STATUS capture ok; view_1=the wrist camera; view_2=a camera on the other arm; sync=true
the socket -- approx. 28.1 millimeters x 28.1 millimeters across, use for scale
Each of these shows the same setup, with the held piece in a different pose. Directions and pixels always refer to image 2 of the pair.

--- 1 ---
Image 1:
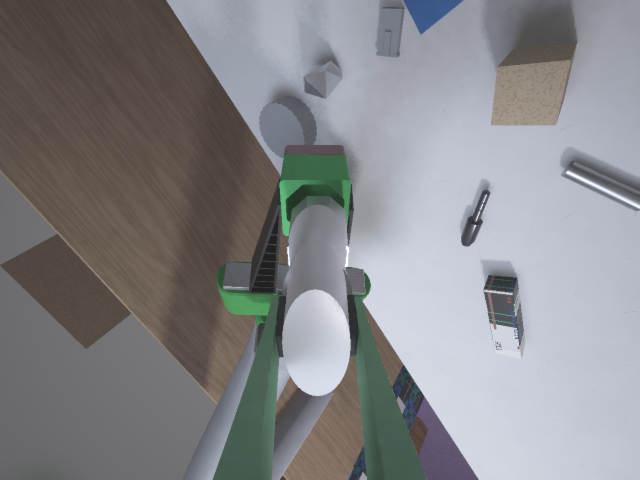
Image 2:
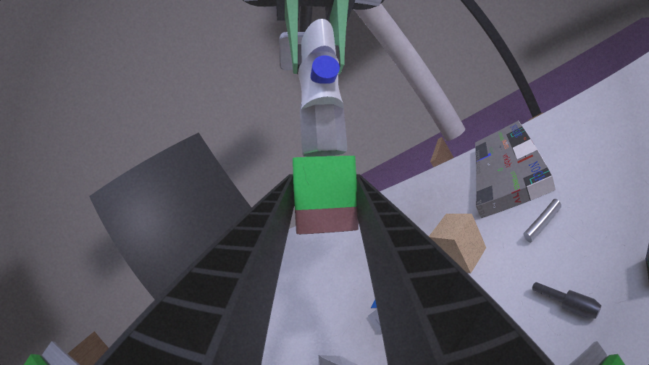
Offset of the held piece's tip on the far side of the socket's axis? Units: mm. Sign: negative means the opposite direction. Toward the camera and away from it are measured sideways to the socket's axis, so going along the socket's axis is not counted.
-2

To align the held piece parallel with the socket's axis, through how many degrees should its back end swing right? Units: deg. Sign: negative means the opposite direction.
2

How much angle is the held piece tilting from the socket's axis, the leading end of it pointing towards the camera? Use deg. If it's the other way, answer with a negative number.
0

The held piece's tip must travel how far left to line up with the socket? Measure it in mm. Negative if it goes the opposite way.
2

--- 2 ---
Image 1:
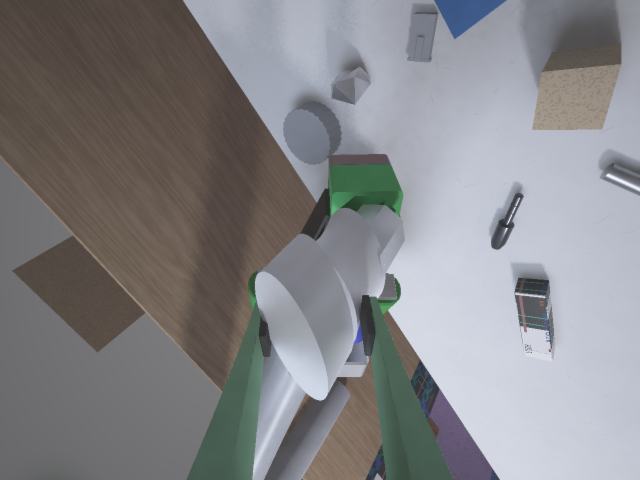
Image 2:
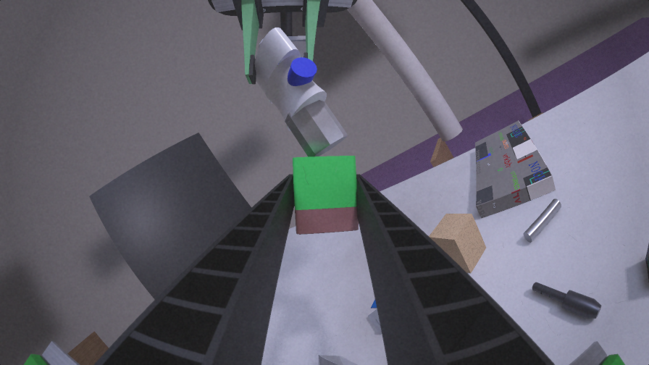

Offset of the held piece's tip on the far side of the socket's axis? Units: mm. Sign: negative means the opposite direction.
2

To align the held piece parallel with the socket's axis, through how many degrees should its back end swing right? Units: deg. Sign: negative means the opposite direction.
31

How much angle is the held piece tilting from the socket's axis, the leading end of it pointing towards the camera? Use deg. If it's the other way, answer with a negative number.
-3

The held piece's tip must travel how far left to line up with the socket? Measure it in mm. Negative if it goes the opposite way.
5

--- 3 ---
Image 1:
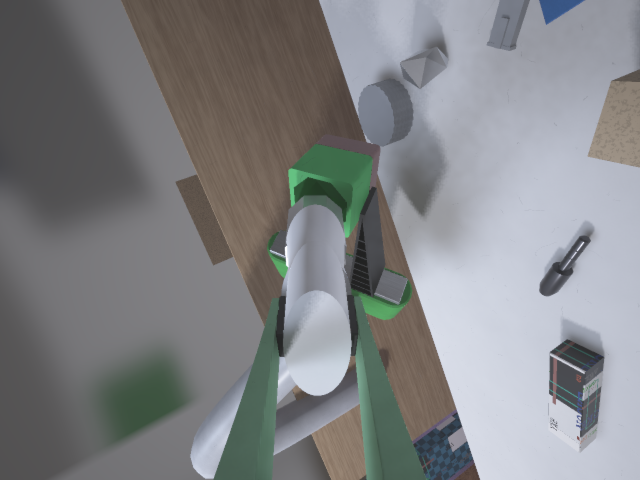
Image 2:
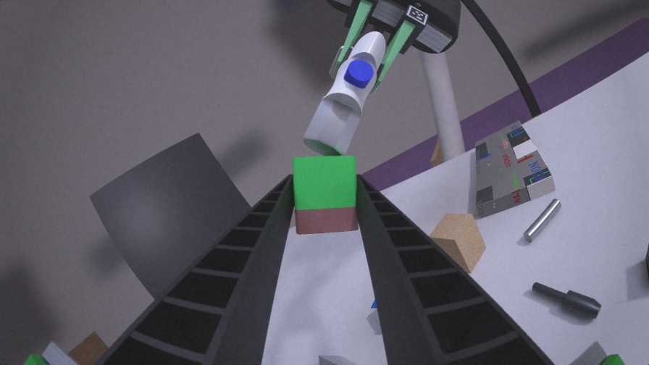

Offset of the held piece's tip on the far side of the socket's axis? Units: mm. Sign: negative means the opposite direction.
-3

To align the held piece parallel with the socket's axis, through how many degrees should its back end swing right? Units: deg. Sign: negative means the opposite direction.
-26

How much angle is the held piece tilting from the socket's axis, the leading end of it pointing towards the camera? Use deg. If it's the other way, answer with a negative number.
8

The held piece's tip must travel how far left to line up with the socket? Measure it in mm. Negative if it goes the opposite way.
1
